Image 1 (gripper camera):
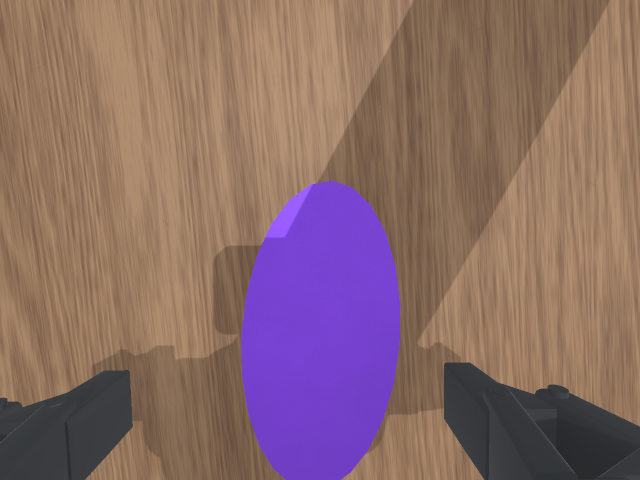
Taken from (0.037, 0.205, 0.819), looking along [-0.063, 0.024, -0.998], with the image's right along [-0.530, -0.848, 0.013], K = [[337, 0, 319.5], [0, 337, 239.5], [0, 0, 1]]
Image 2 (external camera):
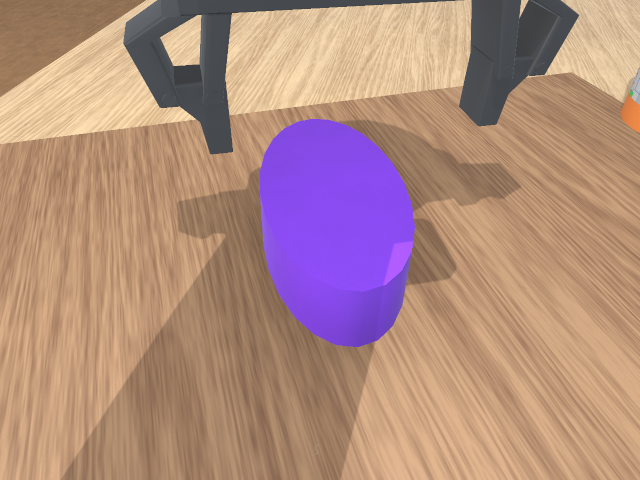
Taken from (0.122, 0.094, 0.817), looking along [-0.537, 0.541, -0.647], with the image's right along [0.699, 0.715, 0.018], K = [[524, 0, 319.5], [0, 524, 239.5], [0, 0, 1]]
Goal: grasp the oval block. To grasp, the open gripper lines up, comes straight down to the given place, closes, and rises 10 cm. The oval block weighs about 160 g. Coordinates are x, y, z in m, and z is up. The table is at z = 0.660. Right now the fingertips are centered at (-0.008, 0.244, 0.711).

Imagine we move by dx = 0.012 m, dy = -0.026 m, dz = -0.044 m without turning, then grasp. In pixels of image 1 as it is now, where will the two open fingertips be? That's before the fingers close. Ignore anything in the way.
(217, 295) and (443, 291)

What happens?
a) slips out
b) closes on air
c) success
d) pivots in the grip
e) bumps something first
c
